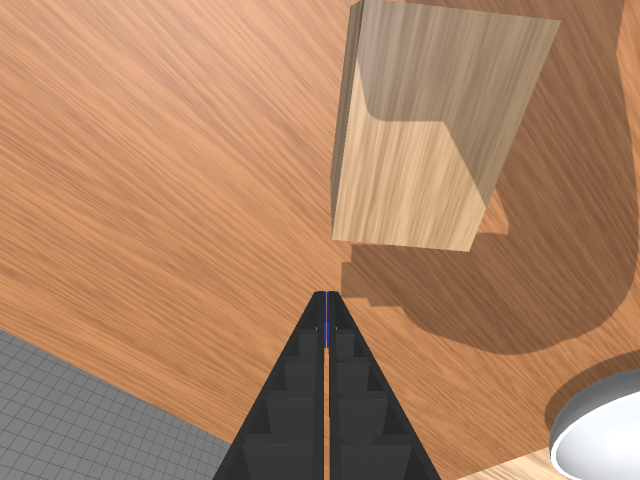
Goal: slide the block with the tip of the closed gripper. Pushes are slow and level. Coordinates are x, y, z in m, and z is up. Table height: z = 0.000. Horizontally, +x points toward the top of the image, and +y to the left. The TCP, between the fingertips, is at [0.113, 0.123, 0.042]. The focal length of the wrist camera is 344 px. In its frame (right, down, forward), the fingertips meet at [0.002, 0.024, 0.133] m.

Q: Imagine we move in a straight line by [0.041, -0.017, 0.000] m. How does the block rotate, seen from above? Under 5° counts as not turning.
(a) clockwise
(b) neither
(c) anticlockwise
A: b

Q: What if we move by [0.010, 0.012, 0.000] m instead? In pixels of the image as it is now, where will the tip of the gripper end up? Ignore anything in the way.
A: [294, 282]

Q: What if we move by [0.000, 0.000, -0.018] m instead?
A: [326, 274]

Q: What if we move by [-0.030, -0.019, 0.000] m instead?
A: [370, 356]
